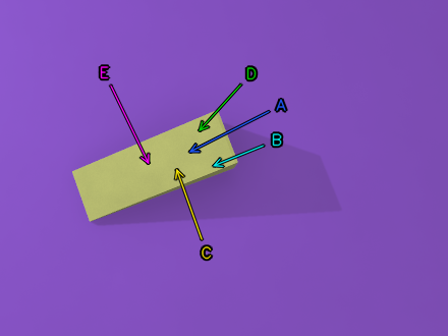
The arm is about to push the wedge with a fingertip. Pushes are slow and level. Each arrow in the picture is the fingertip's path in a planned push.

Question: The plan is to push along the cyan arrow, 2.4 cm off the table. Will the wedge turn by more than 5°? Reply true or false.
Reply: true

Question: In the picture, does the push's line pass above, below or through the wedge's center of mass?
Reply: Below it

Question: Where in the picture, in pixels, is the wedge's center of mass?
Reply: (172, 160)

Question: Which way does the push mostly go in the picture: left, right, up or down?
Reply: left
